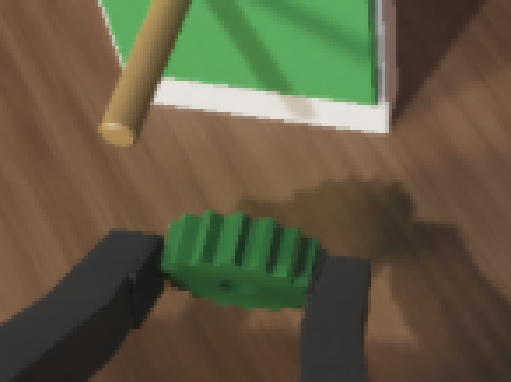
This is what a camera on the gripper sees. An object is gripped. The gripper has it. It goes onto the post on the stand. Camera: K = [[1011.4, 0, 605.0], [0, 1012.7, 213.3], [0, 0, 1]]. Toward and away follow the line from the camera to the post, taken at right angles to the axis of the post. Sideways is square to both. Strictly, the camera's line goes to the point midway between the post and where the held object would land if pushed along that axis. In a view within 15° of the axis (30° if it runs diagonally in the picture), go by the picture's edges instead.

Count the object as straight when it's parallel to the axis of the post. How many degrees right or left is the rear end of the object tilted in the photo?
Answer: 4° right.

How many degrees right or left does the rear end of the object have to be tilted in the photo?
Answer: 4° left.

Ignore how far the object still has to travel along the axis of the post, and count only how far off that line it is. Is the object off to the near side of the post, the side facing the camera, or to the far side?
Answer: far

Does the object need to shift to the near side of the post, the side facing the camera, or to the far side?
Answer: near

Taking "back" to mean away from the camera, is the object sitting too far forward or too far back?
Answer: too far back

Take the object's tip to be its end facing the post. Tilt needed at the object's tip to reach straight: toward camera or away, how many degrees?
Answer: Away, 10°

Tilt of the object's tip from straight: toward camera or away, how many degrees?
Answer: Toward, 10°

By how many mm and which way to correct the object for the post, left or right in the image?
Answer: 27.3 mm left

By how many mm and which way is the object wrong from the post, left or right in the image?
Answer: 27.3 mm right
